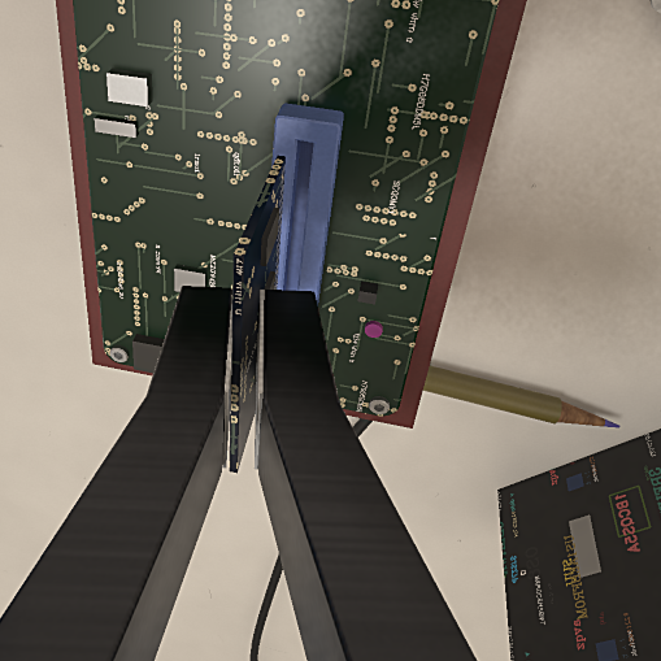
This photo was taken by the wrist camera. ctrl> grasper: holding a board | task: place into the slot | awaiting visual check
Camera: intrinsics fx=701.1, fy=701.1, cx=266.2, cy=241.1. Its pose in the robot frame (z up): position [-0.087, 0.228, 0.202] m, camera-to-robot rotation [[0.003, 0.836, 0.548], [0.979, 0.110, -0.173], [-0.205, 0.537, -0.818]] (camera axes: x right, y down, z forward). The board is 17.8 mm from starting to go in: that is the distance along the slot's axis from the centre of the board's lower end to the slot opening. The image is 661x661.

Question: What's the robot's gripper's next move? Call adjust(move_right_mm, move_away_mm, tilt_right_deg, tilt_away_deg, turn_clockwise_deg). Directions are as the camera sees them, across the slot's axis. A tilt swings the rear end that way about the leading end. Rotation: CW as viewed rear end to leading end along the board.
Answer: adjust(2.6, 5.9, 0, 0, 1)
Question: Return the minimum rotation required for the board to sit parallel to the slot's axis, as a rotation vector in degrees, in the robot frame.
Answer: [0, 0, 0]
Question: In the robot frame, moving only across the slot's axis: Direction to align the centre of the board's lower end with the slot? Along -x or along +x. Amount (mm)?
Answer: 6.4 mm +x
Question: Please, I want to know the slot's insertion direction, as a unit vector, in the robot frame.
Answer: [0.00, 0.00, -1.00]
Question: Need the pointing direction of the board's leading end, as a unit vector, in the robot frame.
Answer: [0.00, 0.00, -1.00]
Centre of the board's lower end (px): (275, 262)
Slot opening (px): (294, 242)
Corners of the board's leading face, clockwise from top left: (277, 157), (285, 158), (273, 350), (266, 349)
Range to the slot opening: 16.1 cm
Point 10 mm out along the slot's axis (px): (286, 266)
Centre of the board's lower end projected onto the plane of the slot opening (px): (290, 218)
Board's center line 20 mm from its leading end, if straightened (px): (253, 324)
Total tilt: 0°
